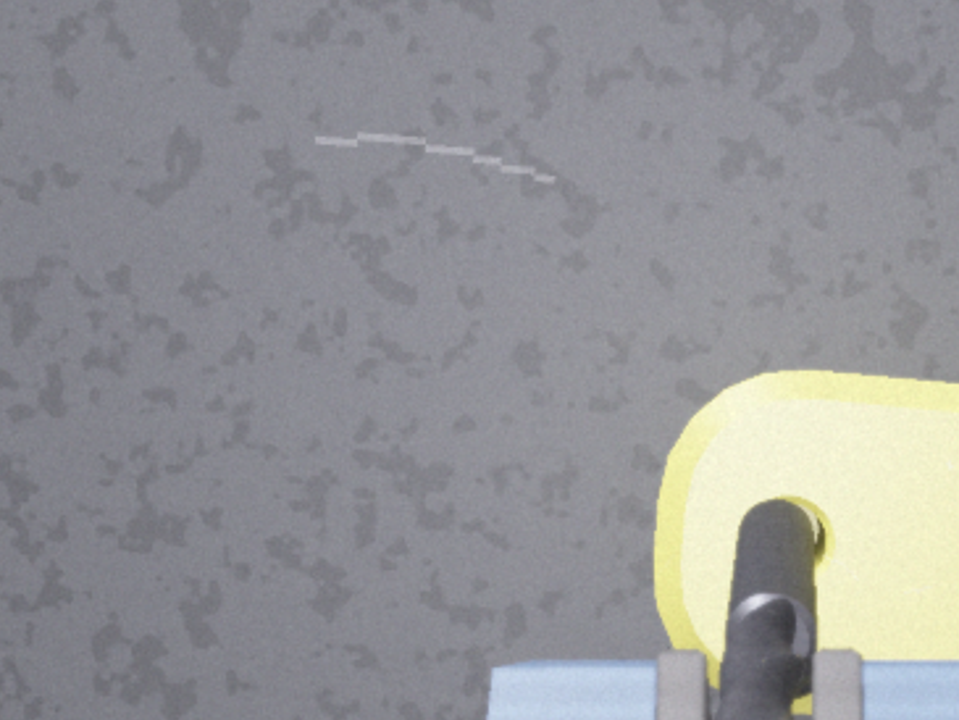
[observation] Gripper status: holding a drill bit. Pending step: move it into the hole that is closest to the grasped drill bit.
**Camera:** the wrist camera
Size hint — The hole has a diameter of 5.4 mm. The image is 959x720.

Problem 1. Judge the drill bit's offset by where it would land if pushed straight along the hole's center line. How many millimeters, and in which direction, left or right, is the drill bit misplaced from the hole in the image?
1.2 mm, left
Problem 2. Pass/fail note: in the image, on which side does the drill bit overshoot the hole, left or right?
Left
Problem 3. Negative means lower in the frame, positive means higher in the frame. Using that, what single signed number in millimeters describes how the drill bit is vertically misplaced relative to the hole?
+1.7 mm
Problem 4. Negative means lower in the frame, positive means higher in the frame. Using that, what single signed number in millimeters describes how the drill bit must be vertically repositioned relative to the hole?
-1.7 mm
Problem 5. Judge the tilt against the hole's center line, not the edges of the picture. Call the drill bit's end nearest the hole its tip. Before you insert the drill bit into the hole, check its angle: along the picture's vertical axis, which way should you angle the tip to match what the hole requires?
Down
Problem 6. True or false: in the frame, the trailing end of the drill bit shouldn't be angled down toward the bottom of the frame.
True
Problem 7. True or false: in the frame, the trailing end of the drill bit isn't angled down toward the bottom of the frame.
False
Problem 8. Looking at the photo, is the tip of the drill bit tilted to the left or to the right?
To the right.
